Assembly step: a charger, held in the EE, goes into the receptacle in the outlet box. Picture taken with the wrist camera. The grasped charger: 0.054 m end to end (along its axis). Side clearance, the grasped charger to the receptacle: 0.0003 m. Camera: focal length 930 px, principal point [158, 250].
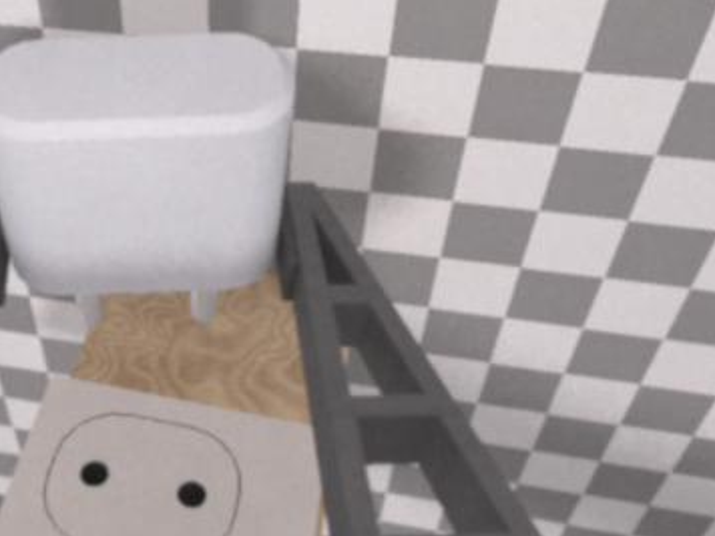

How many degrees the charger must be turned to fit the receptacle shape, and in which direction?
15° clockwise

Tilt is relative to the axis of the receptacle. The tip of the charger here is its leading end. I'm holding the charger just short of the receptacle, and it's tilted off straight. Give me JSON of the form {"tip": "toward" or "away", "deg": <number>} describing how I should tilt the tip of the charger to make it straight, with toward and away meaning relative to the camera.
{"tip": "toward", "deg": 6}

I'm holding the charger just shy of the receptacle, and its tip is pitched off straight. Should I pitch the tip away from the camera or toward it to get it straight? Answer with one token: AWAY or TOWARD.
TOWARD

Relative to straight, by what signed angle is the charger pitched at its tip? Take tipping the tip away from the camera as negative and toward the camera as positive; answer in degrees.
-6°

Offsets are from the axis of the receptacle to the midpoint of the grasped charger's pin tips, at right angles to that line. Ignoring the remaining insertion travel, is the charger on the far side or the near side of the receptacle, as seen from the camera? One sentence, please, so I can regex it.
It is on the far side.

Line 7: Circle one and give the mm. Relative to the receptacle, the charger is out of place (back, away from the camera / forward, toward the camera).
Back, away from the camera, 12.0 mm

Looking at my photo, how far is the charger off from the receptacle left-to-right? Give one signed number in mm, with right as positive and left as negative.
+1.5 mm
